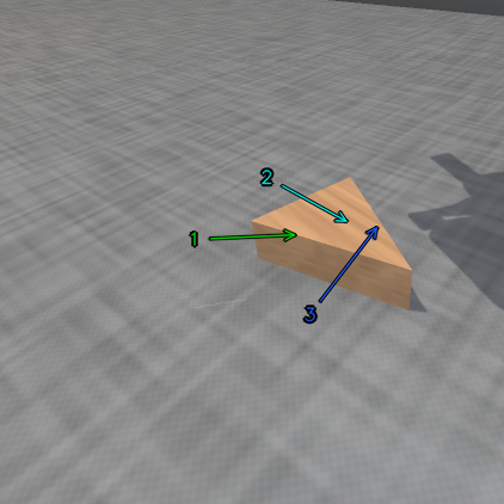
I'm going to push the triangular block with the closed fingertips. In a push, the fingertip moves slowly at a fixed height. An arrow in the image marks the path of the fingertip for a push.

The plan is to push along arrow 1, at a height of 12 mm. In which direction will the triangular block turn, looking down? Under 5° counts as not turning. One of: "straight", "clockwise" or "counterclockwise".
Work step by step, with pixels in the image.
The push goes from (210, 238) to (294, 234).
In the image, it goes mostly right.
The center of mass is at (335, 237). Projected to the push's height, it's at (335, 231).
The push's line passes through the center of mass.
Pushing right, through the center of mass, slides it with almost no turn.
Answer: straight
